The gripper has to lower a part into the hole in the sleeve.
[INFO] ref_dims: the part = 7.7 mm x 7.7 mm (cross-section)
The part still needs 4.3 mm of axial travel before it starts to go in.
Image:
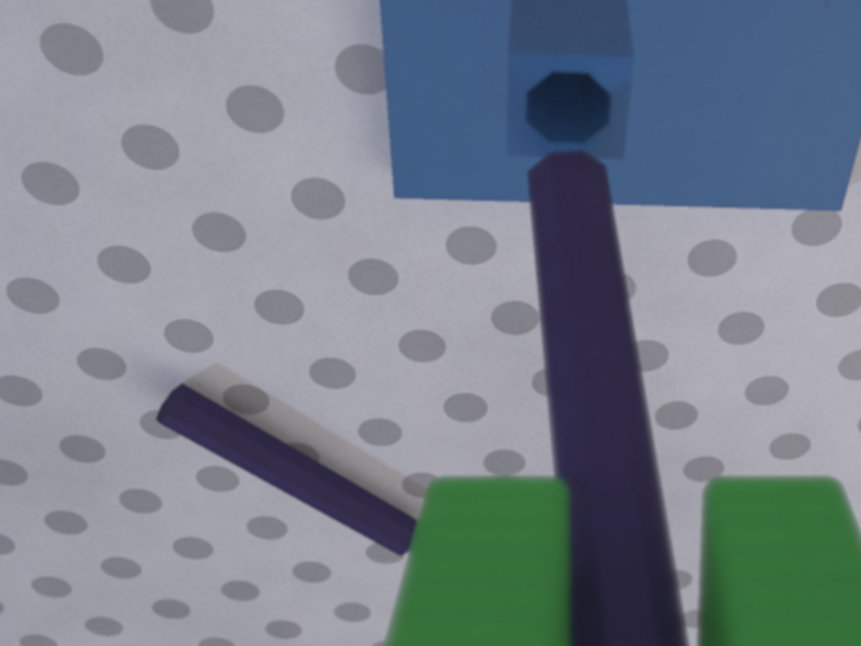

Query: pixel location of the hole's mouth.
(568, 108)

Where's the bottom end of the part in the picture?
(567, 180)

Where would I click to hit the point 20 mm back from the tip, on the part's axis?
(588, 341)

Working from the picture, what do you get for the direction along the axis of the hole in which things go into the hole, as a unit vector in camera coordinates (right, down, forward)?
[-0.04, -0.61, 0.79]

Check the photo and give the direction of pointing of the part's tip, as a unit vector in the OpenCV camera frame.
[-0.11, -0.70, 0.71]

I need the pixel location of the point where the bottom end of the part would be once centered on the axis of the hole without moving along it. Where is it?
(569, 133)

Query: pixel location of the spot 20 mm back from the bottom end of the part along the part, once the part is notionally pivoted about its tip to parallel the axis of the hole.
(570, 324)

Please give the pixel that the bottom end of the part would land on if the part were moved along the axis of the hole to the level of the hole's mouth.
(566, 154)

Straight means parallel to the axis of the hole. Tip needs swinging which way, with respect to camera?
Away from the camera.

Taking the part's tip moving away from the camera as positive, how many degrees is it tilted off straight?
-6.8°

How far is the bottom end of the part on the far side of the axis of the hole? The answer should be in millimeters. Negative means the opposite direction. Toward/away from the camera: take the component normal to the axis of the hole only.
5.6

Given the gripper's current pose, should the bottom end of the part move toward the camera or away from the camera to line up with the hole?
Toward

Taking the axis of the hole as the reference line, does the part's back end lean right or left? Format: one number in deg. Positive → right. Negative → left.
4.2

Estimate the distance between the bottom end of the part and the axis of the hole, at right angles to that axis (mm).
5.6
